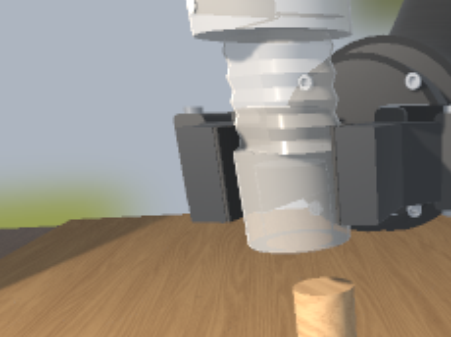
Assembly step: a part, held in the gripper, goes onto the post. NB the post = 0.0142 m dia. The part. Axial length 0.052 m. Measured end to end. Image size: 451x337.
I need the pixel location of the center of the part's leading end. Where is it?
[300, 240]
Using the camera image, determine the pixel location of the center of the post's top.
[323, 286]
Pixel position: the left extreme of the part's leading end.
[248, 244]
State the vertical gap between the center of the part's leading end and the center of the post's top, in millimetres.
12.1
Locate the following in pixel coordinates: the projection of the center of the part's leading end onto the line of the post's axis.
[319, 235]
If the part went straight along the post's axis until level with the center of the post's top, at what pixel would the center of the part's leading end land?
[305, 292]
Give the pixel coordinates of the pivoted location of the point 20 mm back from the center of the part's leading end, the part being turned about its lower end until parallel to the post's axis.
[291, 144]
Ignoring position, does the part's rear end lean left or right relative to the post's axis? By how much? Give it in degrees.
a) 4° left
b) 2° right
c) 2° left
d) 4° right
c
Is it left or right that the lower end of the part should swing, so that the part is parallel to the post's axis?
left
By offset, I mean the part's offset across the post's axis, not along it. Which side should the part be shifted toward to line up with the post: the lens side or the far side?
the far side
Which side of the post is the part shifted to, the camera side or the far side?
The camera side, 4.0 mm.
